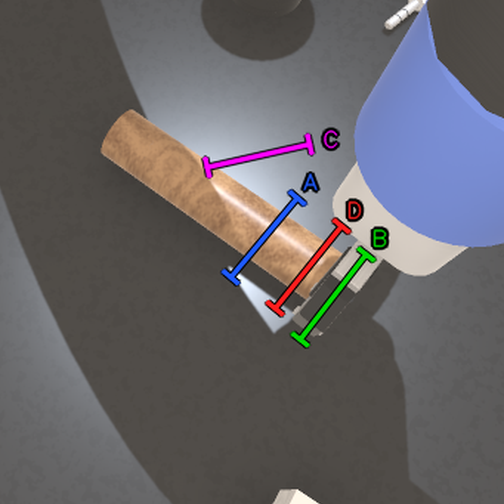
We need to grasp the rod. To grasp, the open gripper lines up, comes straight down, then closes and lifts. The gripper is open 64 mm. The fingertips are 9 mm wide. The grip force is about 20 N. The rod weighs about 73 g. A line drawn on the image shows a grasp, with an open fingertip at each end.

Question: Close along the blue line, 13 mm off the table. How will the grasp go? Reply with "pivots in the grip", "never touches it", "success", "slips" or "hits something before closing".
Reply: success
